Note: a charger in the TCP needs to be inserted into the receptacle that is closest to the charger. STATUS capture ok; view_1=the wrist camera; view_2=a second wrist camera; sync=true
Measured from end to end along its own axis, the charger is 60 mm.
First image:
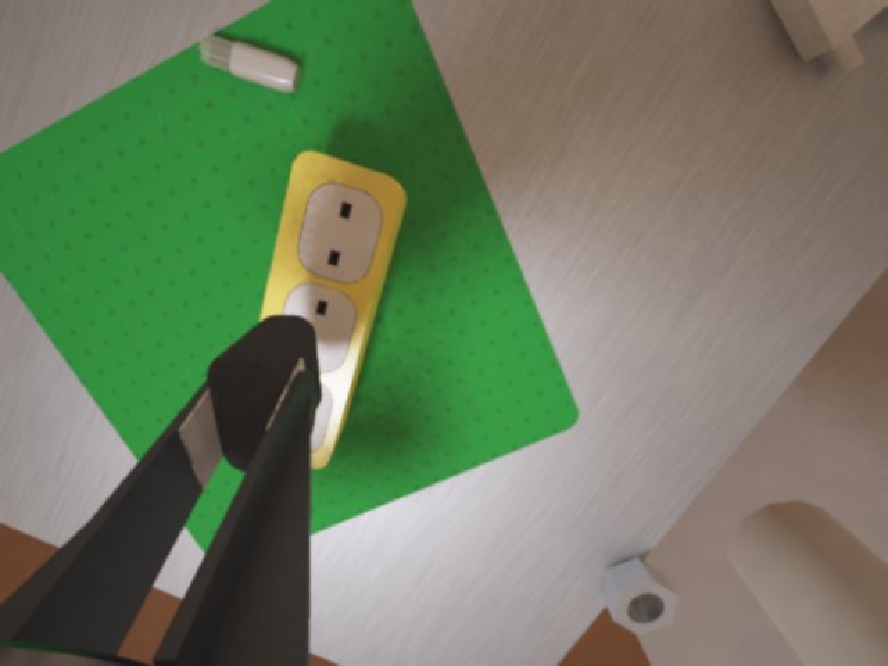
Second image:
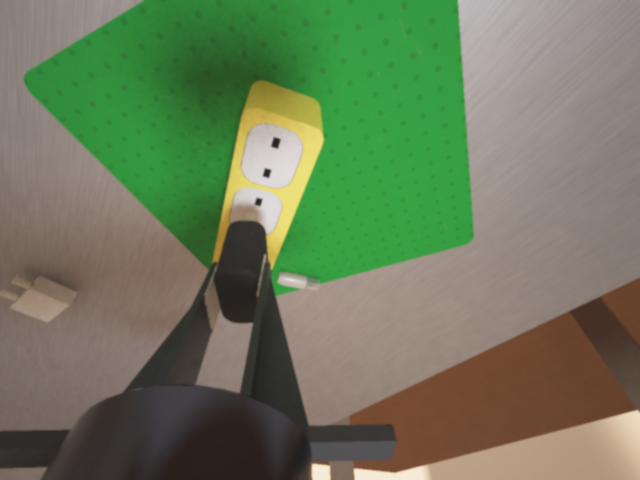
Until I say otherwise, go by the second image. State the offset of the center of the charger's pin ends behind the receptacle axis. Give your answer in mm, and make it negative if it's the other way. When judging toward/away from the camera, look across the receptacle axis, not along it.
-3

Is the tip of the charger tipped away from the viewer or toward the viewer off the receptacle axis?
away

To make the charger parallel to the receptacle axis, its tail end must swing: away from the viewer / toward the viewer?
away

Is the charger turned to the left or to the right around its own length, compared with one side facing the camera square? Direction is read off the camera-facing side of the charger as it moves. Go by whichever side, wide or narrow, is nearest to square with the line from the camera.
left

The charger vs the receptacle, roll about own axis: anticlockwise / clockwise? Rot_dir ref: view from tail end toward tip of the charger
anticlockwise
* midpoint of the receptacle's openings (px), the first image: (316, 329)
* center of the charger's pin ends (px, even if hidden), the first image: (303, 348)
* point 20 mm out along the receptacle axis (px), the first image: (305, 340)
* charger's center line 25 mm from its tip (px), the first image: (285, 372)
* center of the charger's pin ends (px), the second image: (252, 230)
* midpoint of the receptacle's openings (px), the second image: (255, 213)
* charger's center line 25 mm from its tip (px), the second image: (247, 255)
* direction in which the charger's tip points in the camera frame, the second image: [-0.04, -0.64, 0.76]
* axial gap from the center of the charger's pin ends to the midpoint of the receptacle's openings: 21 mm
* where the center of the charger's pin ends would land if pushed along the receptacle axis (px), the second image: (255, 210)
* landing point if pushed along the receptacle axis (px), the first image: (315, 336)
